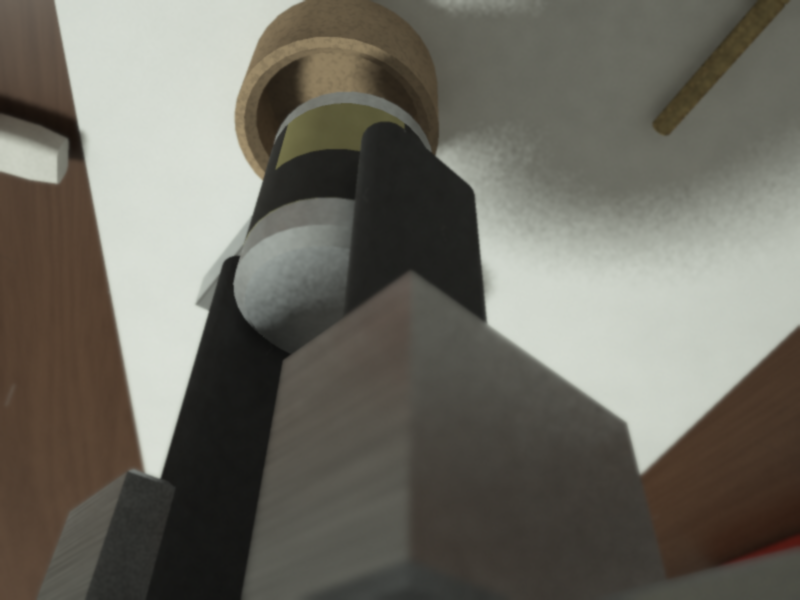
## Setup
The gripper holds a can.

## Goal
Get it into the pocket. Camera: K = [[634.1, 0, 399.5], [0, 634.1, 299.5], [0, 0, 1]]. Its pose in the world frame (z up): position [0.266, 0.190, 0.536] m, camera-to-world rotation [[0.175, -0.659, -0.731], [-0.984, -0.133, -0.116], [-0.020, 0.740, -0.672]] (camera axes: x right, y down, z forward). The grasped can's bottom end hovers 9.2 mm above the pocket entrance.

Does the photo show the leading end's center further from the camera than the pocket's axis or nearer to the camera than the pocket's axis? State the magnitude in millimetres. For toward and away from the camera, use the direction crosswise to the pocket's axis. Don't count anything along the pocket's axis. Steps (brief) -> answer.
Leading end at (354, 158), pocket at (337, 136)
Gap along the axis ≈ 9.2 mm
Pushed straight in, it lands at (357, 131)
Its miss has a component of 8.0 px nearer to the camera
Scale that way ≈ 4.3 px/mm
Offset = 8.0 / 4.3 = 1.9 mm
Answer: 1.9 mm nearer
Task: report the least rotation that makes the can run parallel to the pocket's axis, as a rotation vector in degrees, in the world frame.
[1, -1, 0]
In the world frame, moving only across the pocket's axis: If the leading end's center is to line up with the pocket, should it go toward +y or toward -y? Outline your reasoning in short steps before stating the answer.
Move to the right ≈ -3.8 mm, along [0.00, -1.00, 0.00]
Move further from the camera ≈ 1.9 mm, along [-1.00, 0.00, 0.00]
y: -3.8 × -1.0 + 1.9 × 0.0 = 3.8 mm
Answer: +y
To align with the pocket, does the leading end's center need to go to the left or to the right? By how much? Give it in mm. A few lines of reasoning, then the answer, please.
Leading end at (354, 158), pocket at (337, 136)
Gap along the axis ≈ 9.2 mm
Pushed straight in, it lands at (357, 131)
Its miss has a component of 19.3 px to the right
Scale that way ≈ 5.05 px/mm
Offset = 19.3 / 5.05 = 3.8 mm
Answer: 3.8 mm left
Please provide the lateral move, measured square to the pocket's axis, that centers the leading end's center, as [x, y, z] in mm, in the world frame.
[-1.9, 3.8, 0.0]
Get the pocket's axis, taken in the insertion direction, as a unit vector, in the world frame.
[0.00, 0.00, -1.00]
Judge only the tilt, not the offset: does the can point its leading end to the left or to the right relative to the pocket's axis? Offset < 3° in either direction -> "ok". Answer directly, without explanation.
ok
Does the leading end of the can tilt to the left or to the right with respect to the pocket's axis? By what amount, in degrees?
1° right
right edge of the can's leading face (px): (420, 169)
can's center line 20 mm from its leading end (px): (344, 227)
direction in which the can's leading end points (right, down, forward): [0.03, -0.73, 0.68]
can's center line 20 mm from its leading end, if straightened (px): (346, 229)
